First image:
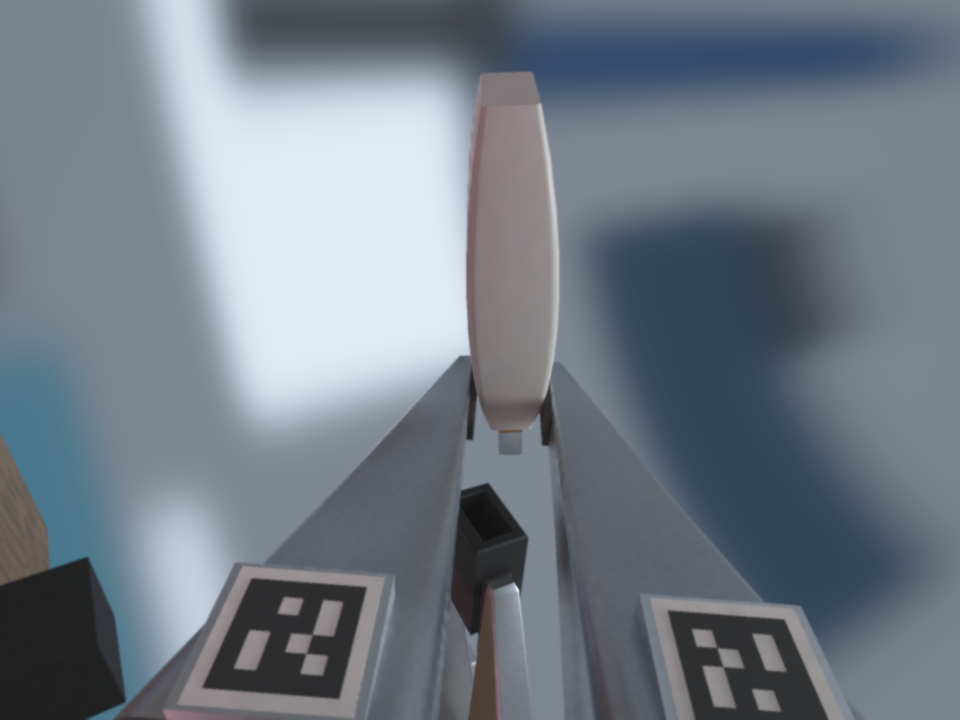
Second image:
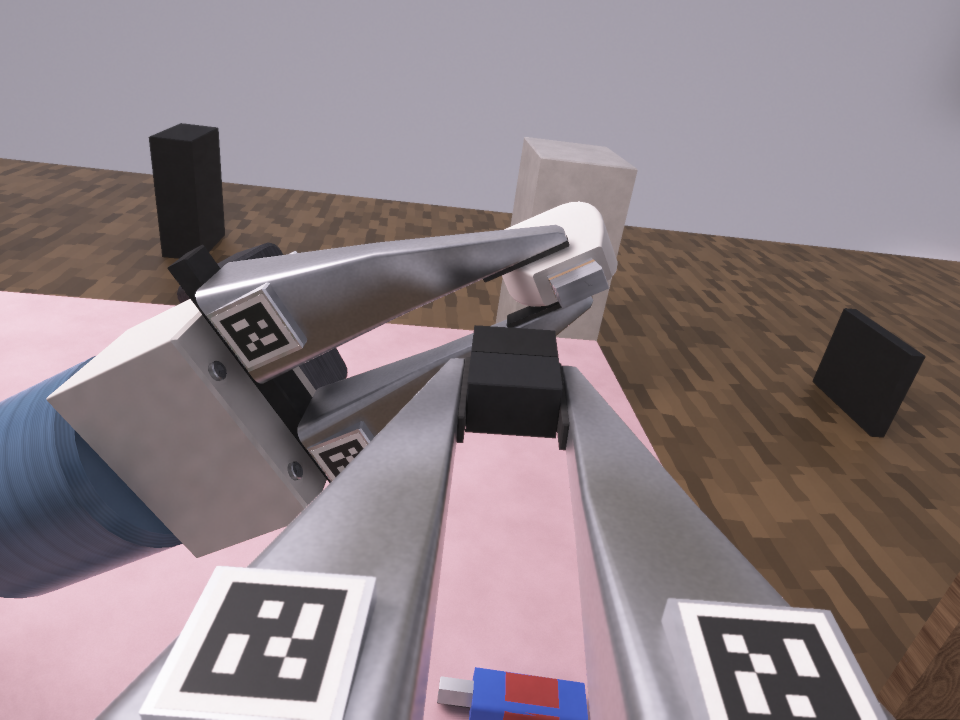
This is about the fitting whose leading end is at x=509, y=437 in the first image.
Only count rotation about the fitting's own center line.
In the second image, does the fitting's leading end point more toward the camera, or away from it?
Toward

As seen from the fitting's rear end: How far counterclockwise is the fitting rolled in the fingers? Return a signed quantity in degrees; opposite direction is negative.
3

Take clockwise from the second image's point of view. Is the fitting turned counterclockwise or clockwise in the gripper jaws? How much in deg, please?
3 degrees clockwise

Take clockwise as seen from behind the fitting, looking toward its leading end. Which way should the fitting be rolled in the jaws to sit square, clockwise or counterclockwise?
Clockwise
